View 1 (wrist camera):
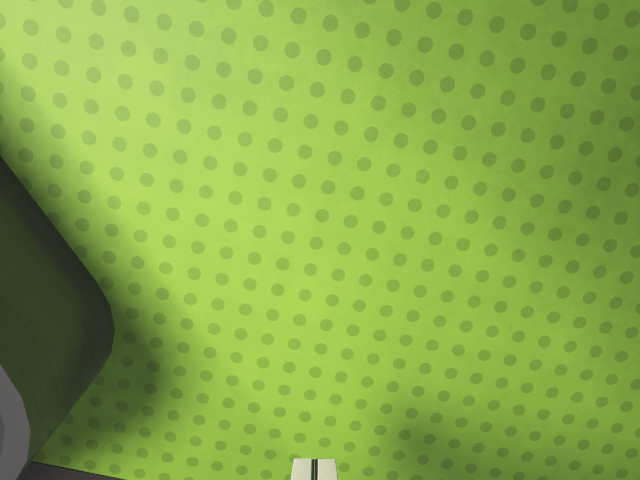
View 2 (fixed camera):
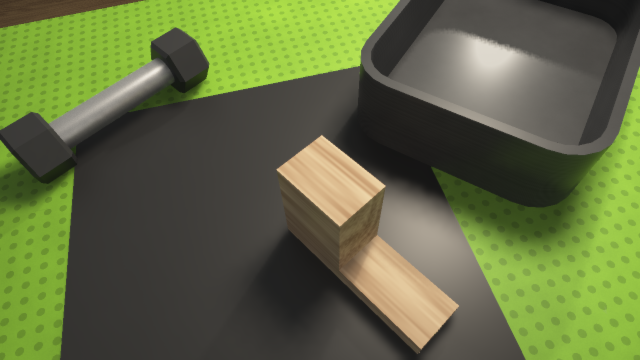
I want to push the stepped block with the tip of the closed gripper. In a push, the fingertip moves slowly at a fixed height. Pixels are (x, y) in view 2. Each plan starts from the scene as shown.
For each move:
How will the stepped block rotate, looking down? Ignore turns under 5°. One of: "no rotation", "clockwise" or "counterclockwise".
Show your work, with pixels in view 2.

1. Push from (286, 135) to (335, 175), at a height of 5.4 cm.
Center of mass: (343, 225)
Looking along the push, its line passes 1.2 cm left of the center of mass.
Pushing on the left turns it clockwise.
Answer: clockwise

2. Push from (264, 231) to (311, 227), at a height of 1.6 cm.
Center of mass: (343, 225)
Looking along the push, its line passes 0.9 cm left of the center of mass.
Pushing on the left turns it clockwise.
Answer: clockwise
